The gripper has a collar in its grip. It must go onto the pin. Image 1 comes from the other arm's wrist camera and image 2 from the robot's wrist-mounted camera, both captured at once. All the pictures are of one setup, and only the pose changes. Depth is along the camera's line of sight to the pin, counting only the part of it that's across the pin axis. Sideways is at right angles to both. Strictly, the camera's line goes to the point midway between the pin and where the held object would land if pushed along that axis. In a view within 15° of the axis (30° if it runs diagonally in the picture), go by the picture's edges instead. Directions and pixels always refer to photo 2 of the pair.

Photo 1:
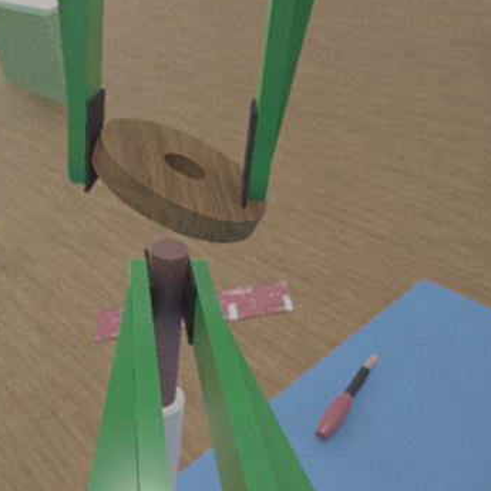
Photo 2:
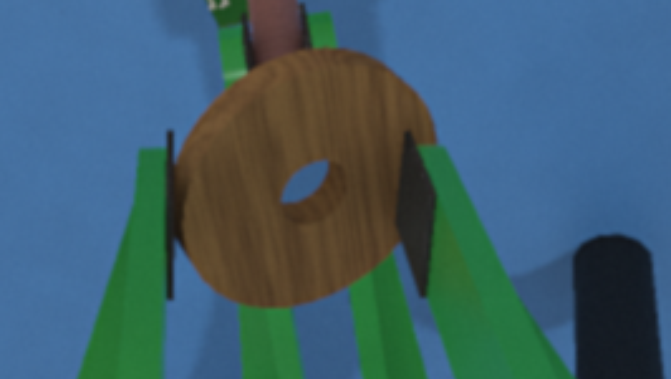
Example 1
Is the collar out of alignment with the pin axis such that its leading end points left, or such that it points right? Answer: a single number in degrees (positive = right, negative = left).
-22
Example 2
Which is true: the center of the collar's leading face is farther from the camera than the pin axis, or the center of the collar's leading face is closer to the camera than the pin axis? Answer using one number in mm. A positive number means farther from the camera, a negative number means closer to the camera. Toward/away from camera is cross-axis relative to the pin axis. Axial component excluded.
-1
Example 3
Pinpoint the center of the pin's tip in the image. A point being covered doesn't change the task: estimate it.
x=287, y=111
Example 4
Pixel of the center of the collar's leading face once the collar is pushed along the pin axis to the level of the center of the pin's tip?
x=287, y=108
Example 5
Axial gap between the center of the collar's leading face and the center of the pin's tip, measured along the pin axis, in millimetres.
15 mm

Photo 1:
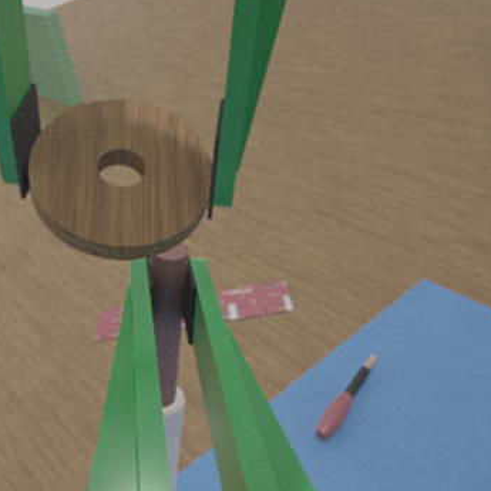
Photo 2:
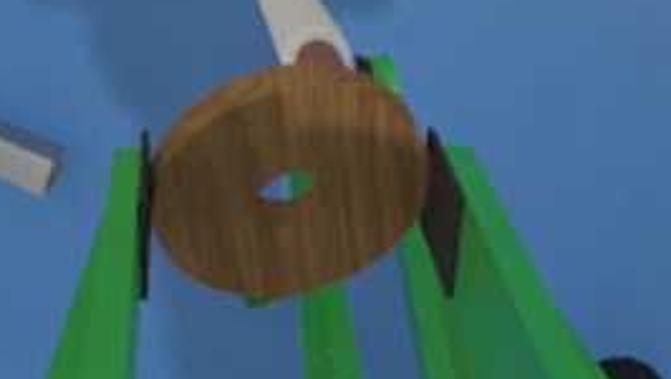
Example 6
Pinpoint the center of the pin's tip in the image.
x=351, y=129
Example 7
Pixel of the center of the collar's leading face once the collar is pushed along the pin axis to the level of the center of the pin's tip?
x=275, y=139
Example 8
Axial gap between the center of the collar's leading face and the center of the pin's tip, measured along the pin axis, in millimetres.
16 mm
